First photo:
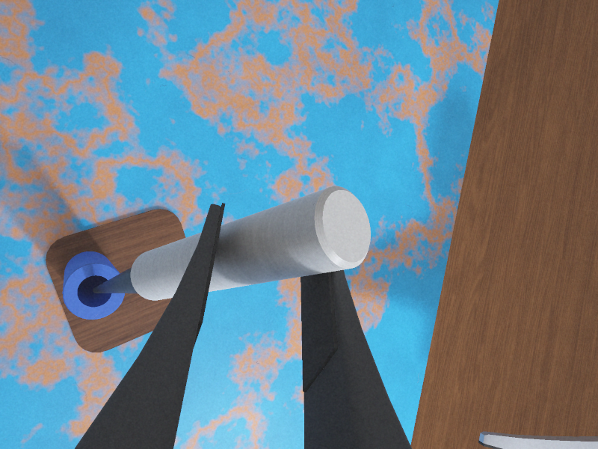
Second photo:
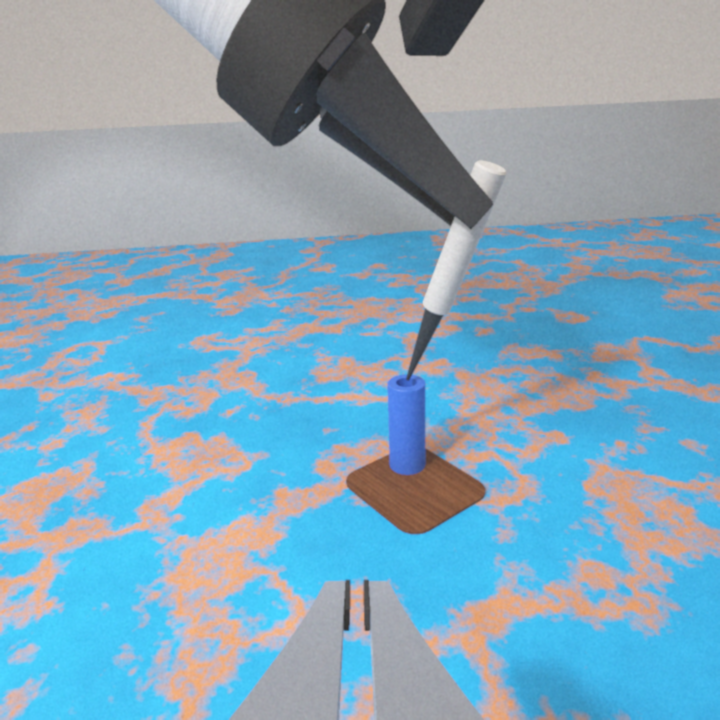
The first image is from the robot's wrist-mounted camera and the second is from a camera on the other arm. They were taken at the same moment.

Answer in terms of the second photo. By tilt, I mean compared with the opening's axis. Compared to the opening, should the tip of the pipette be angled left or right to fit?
Right.

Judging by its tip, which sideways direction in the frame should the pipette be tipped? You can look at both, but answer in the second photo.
Right

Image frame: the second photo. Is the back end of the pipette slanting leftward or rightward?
It slants rightward.

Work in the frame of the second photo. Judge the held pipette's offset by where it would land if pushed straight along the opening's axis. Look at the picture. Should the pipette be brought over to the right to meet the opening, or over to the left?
left

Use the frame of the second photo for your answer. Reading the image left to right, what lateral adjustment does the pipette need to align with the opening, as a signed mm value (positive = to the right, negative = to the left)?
-0.7 mm

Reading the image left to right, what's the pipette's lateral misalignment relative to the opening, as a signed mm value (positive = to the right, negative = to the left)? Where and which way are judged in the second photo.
+0.7 mm

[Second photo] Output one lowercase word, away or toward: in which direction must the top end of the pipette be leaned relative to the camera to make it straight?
away

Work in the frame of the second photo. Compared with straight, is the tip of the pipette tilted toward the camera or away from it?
The tip is tilted 10° away from the camera.
